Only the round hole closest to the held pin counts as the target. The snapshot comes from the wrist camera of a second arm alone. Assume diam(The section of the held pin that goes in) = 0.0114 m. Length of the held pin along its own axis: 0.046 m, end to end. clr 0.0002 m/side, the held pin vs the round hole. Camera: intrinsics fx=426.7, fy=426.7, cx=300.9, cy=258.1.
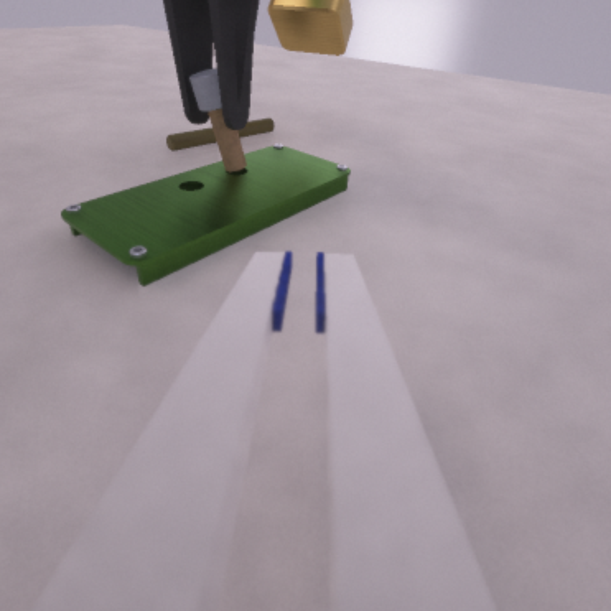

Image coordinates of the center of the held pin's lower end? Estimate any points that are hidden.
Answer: (236, 167)
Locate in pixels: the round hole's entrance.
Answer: (236, 170)
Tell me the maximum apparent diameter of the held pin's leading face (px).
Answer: 22 px
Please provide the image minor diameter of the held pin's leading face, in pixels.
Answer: 7 px
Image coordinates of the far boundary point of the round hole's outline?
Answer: (236, 166)
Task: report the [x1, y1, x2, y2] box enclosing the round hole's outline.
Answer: [225, 166, 248, 175]
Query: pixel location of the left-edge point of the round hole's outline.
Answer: (225, 170)
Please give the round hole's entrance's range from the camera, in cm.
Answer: 22.7 cm
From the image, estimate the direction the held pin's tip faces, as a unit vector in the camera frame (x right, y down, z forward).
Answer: [0.19, 0.82, 0.54]
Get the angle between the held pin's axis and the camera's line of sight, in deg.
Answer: 71 degrees
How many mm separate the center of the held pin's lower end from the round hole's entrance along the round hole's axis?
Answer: 2 mm
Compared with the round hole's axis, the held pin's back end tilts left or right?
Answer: left
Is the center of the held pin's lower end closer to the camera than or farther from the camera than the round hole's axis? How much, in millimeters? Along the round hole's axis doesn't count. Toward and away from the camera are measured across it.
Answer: Unclear from this view: somewhere between 1 mm closer and 10 mm farther. A closer look or another angle would help.
